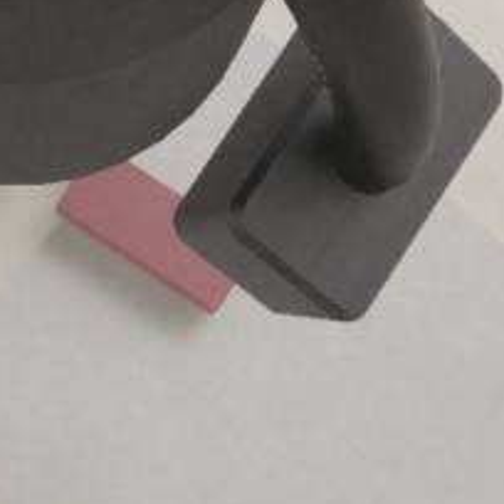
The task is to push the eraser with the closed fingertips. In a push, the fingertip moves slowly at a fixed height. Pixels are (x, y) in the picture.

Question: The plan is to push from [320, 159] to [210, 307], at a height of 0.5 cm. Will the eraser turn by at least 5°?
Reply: Yes
